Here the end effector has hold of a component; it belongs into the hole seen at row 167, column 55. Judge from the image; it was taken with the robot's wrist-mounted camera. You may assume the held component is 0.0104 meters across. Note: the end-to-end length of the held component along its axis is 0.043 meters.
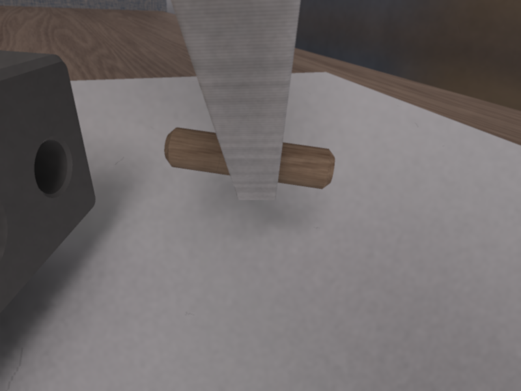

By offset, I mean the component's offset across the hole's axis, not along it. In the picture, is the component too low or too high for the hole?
It's too high in the picture.
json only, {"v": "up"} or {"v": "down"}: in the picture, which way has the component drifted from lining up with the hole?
{"v": "up"}
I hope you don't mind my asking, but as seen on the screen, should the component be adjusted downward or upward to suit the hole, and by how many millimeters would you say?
Downward, 7.3 mm
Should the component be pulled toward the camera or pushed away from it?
pulled
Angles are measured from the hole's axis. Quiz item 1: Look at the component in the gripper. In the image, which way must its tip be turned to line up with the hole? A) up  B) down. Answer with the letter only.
B
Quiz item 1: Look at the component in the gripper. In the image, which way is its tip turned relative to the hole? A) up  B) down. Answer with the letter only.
A
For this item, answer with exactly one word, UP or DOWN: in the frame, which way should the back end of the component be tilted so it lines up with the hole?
UP
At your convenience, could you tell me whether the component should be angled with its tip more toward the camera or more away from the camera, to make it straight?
Toward
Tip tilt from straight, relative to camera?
2° away from the camera.
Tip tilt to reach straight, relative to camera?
2° toward the camera.
